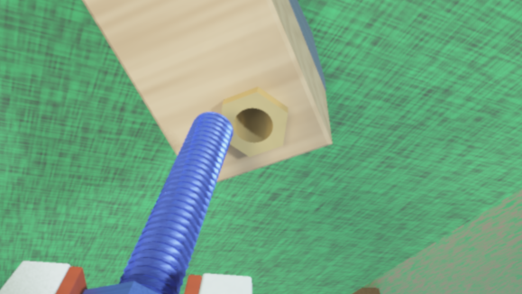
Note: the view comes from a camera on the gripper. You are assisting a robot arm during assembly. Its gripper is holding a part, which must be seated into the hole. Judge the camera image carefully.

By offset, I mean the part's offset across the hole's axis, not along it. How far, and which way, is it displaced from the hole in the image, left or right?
10 mm left

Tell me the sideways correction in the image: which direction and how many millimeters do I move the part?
Right, 10 mm

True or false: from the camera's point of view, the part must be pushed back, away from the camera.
True

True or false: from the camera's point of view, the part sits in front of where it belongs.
True

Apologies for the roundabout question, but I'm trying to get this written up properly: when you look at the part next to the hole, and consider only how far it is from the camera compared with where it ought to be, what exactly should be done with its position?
Move it farther from the camera

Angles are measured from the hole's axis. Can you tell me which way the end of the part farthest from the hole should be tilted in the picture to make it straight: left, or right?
Right

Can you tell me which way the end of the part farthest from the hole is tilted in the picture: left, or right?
Left

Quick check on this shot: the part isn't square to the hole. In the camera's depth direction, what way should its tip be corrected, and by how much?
Away from the camera, 8°

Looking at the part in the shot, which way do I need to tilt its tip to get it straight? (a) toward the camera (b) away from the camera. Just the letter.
b

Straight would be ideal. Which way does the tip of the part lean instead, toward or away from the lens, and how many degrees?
Toward the lens, 8°
